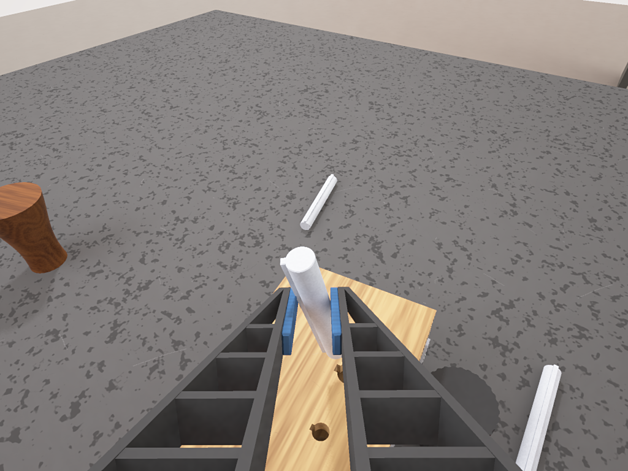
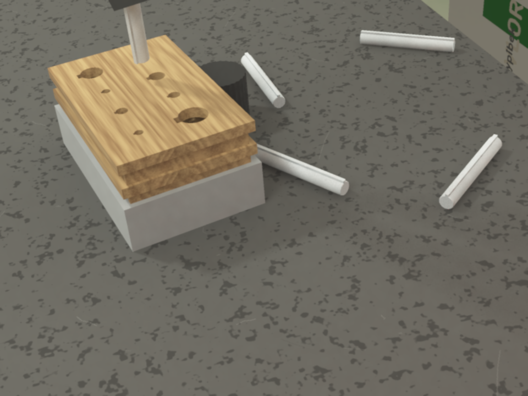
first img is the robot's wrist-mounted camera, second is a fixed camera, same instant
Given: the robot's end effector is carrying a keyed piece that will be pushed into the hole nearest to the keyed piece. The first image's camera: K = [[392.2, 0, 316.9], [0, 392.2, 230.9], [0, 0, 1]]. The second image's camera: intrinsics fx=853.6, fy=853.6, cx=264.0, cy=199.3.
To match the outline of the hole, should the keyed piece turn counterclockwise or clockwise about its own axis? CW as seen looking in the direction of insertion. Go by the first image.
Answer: Clockwise
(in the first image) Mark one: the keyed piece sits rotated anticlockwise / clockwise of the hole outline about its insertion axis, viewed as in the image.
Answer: anticlockwise
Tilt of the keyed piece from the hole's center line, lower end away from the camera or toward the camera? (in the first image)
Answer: Away
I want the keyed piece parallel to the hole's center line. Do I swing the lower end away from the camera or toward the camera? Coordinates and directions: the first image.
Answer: Toward
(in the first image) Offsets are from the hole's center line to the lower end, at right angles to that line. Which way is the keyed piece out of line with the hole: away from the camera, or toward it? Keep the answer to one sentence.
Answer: It is out of line away from the camera.
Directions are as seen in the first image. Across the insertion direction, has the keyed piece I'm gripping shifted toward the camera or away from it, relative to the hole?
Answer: It has shifted away from the camera.
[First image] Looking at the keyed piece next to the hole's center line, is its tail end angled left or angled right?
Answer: Left
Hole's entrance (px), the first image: x=348, y=373
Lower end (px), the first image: x=335, y=349
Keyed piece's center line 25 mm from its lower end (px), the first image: x=325, y=323
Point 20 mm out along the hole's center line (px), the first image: x=350, y=348
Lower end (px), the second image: x=142, y=58
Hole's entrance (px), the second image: x=156, y=76
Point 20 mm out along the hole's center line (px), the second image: x=151, y=44
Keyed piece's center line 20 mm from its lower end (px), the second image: x=136, y=30
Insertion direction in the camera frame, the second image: [0.07, 0.80, 0.59]
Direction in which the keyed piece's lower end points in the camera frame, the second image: [0.04, 0.65, 0.76]
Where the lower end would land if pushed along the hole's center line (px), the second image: x=145, y=78
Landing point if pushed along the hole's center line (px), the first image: x=335, y=364
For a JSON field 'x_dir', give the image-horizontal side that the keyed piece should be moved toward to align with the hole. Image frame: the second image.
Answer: right
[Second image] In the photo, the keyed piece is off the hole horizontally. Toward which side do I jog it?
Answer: The right side
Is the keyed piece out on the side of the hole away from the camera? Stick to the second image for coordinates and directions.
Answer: No
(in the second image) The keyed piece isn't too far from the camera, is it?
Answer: No, it isn't.
